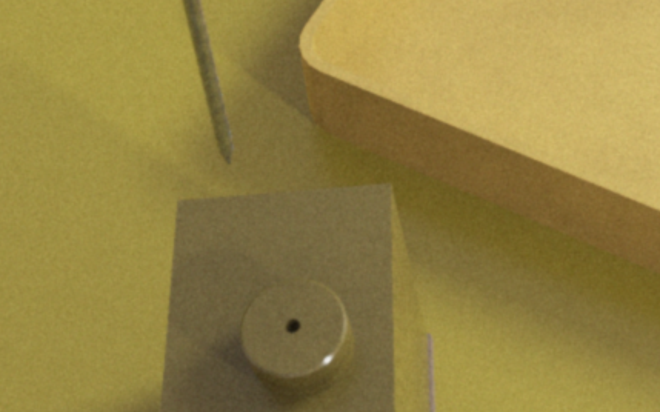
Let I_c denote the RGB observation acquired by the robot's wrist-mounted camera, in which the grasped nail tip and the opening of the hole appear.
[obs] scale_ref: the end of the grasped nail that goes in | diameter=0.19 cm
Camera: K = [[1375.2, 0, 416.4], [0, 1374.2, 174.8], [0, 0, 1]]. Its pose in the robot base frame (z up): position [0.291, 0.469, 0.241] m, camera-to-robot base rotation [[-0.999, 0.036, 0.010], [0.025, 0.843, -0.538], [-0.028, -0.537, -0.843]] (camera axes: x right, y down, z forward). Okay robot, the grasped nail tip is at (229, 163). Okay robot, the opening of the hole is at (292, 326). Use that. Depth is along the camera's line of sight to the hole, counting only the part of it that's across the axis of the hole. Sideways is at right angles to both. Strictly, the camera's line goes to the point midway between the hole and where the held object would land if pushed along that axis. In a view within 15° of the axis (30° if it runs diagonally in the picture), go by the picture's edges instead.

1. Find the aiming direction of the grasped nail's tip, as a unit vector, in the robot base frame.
[-0.01, 0.11, -0.99]

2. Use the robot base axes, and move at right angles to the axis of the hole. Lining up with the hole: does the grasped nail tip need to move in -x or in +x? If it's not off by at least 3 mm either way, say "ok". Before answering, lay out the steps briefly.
Move right ≈ -0.5 mm, along [-0.93, -0.37, 0.08]
Move away from the camera ≈ -1.6 mm, along [0.37, -0.93, -0.03]
x: -0.5 × -0.93 + -1.6 × 0.37 = -0.1 mm
Answer: ok

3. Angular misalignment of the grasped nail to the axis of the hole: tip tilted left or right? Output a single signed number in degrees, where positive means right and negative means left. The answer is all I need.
-6

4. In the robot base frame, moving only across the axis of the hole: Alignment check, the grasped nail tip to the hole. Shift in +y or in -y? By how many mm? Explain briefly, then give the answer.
Move right ≈ -0.5 mm, along [-0.93, -0.37, 0.08]
Move away from the camera ≈ -1.6 mm, along [0.37, -0.93, -0.03]
y: -0.5 × -0.37 + -1.6 × -0.93 = 1.7 mm
Answer: +y, 1.7 mm

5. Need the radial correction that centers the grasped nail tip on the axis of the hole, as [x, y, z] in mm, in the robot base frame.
[-0.1, 1.7, 0.0]

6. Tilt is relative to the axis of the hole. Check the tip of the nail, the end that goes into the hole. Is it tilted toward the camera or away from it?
Toward the camera

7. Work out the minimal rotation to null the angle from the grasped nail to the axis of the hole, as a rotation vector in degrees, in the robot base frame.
[-6, 4, 1]

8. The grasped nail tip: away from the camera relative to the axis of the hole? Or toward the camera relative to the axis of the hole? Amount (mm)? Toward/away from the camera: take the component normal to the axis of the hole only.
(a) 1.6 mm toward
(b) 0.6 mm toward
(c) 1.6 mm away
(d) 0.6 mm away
c

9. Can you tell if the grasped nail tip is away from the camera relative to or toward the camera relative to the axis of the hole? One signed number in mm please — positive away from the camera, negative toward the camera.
+1.6

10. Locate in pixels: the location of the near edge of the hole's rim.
(295, 332)

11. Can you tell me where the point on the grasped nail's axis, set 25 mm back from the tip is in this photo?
(194, 12)

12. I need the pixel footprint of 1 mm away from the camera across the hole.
6.2

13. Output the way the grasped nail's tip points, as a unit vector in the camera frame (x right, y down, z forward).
[0.04, 0.63, 0.78]

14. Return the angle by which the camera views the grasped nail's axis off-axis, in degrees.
40°

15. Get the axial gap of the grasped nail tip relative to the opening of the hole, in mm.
40.4 mm

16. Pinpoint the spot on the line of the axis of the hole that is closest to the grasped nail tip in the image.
(229, 175)

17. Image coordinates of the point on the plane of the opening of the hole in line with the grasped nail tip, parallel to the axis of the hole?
(292, 315)
